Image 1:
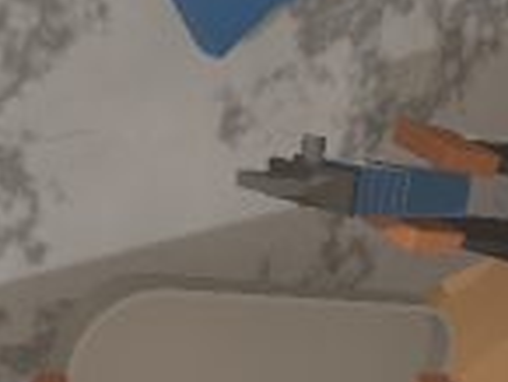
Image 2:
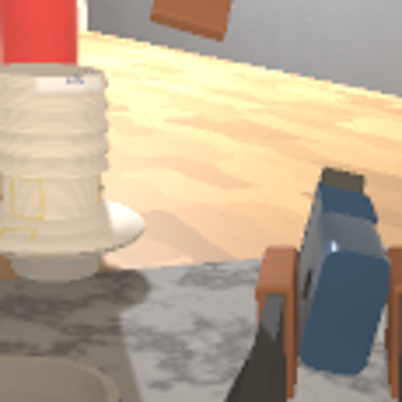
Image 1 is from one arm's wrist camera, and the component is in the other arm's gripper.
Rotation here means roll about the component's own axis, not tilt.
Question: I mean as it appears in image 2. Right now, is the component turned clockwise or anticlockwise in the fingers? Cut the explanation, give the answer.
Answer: Clockwise

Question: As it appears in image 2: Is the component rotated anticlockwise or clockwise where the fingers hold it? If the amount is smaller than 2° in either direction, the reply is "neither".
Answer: Clockwise

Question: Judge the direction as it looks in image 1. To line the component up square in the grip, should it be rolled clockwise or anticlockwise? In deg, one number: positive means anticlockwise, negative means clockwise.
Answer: -15
